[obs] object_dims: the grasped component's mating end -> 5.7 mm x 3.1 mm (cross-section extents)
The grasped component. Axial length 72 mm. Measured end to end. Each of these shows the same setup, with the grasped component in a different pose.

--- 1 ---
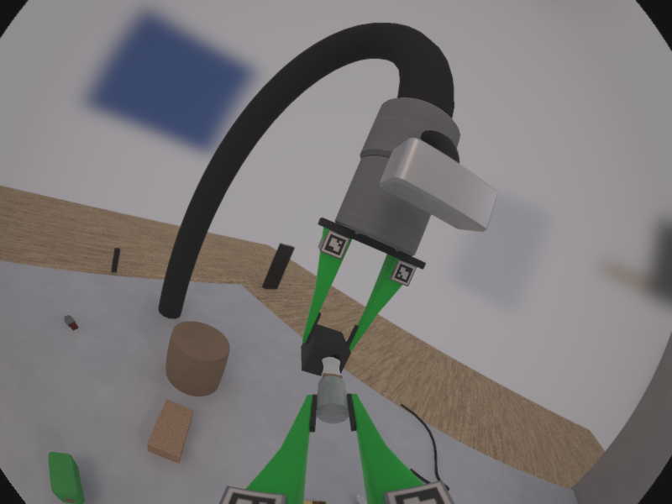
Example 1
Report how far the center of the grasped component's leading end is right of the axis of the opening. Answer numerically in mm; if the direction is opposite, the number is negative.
-3.7
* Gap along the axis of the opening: 4.8 mm

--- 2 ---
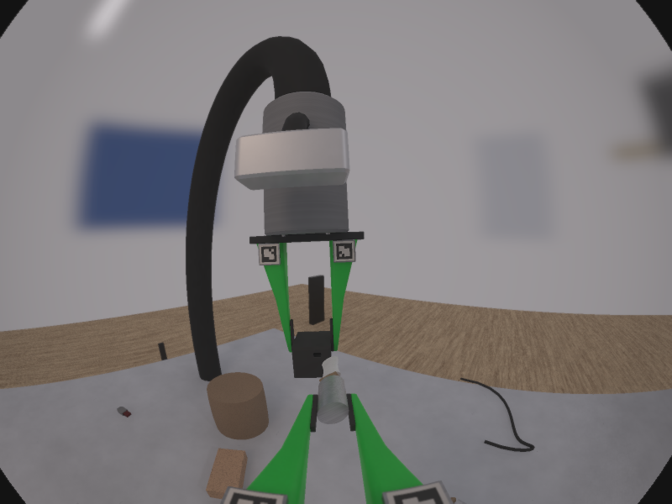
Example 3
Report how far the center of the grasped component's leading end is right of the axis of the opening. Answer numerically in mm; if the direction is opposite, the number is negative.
10.1
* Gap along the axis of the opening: 6.8 mm

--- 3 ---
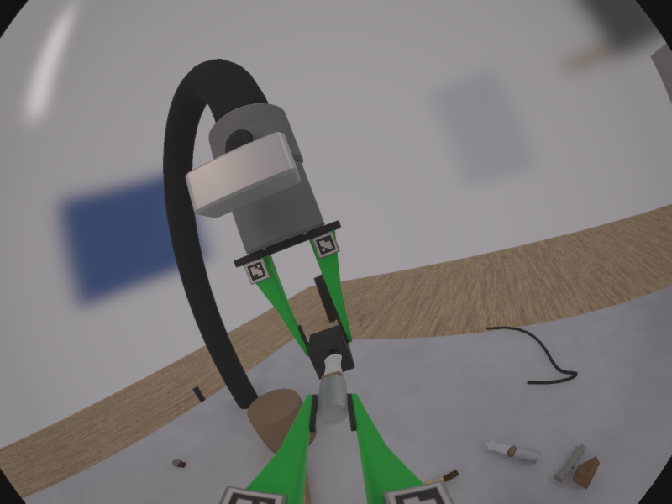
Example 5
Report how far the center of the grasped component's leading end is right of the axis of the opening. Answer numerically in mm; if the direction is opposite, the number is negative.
-0.2
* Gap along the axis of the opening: 9.2 mm

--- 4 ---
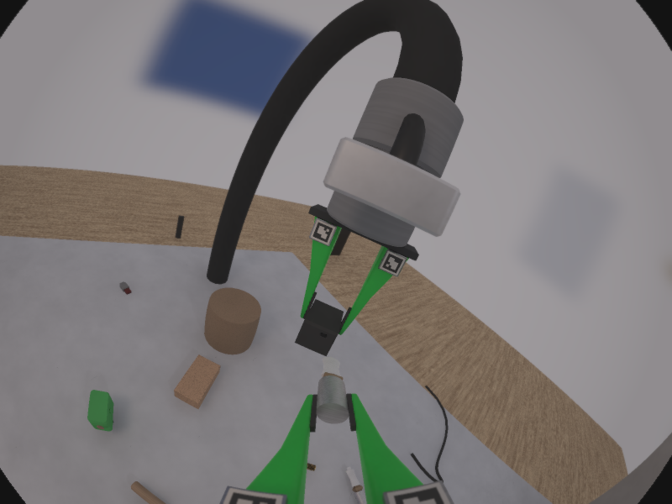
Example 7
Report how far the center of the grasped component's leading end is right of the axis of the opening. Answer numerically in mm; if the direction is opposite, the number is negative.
11.3
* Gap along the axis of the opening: 27.1 mm

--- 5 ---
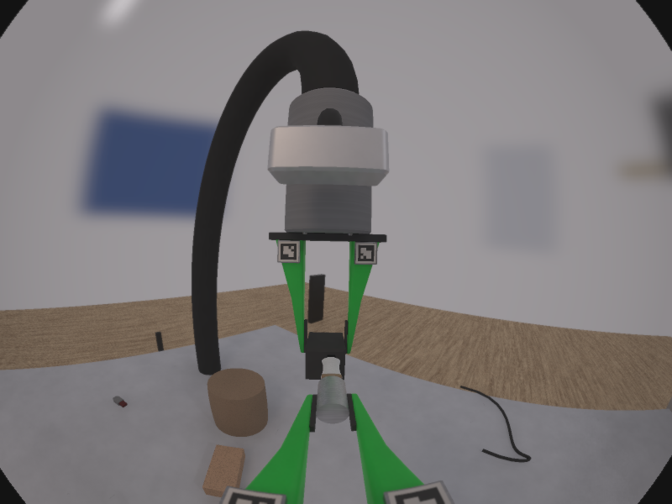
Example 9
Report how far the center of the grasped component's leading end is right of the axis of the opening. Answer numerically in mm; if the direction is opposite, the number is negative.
-0.2
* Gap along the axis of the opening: 3.0 mm
